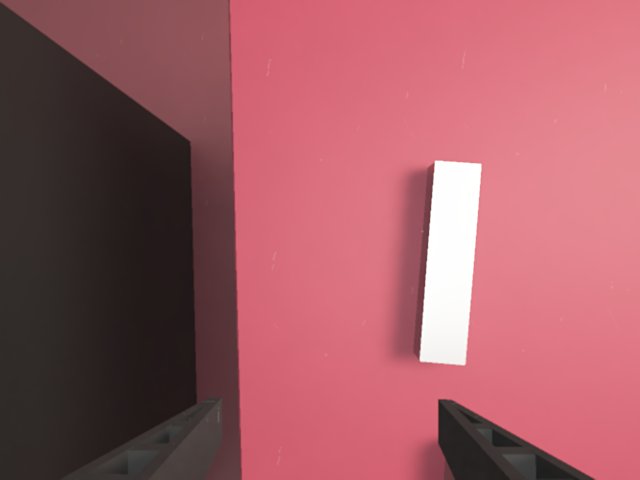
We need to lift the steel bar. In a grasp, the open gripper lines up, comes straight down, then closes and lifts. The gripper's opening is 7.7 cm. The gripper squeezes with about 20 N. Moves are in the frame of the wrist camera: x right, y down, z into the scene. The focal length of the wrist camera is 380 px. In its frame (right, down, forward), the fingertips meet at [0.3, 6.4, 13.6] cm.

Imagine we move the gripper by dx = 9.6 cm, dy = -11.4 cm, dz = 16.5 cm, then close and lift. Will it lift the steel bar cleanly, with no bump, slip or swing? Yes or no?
No

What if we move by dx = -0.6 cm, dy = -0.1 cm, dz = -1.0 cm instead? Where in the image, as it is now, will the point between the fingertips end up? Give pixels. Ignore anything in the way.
[313, 430]

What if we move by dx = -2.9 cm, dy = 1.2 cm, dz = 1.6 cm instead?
[255, 431]

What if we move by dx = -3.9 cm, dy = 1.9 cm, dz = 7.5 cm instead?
[255, 391]

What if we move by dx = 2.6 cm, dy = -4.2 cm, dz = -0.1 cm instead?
[401, 303]
